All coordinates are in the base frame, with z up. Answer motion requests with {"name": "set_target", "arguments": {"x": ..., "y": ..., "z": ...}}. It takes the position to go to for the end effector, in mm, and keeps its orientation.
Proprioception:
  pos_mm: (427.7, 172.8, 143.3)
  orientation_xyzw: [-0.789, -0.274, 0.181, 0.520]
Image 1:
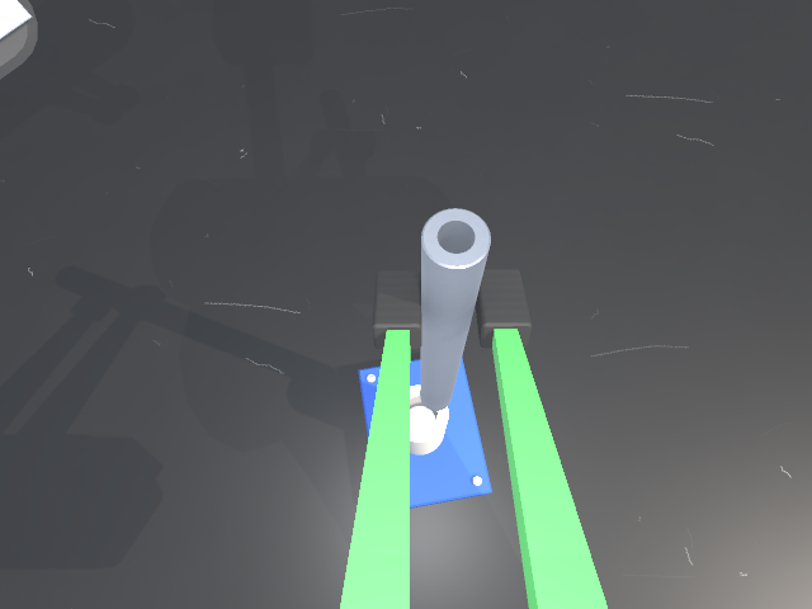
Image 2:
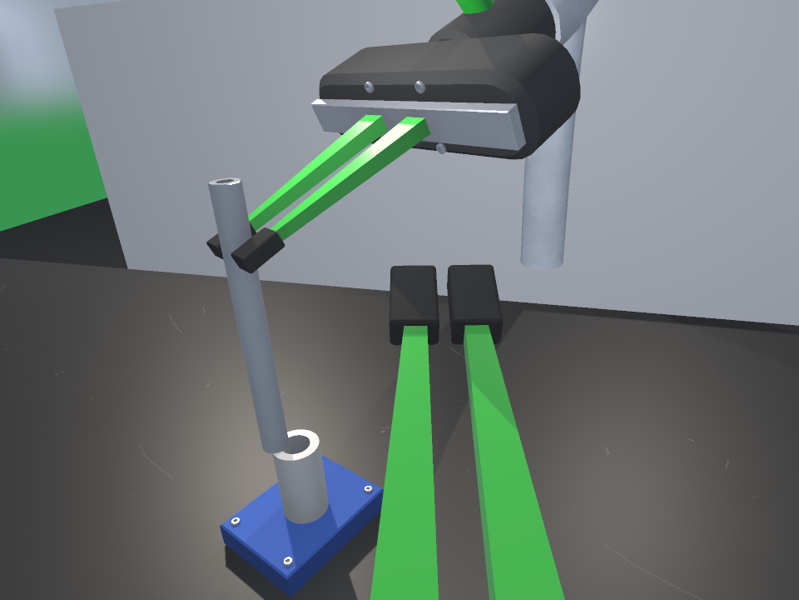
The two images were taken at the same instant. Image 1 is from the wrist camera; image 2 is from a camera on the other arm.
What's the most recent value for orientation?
[-0.789, -0.274, 0.181, 0.520]
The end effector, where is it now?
(427.7, 172.8, 143.3)
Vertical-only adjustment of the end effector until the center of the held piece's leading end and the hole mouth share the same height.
{"name": "set_target", "arguments": {"x": 427.7, "y": 172.8, "z": 143.1}}
